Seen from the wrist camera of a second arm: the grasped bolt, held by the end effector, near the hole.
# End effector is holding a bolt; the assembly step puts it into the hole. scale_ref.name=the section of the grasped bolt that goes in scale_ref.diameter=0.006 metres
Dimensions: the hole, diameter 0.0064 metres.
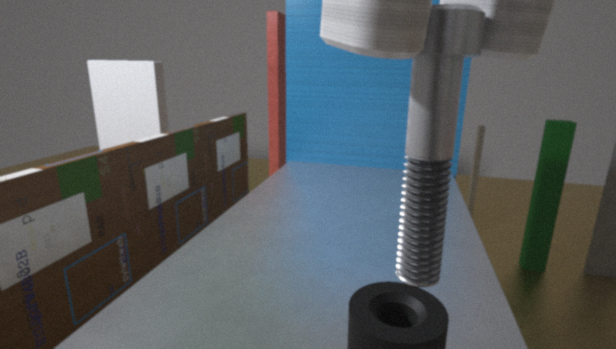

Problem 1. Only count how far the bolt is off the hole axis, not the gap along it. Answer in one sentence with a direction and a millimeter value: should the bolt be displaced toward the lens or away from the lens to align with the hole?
It should be displaced 3.1 mm away from the lens.

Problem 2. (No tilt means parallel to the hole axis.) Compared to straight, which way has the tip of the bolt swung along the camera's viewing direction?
Toward the camera

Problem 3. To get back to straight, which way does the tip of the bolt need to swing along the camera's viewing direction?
Away from the camera

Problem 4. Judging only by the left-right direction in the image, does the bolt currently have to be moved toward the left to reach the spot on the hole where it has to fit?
Yes

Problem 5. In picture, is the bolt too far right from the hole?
Yes

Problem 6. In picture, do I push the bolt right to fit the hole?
No
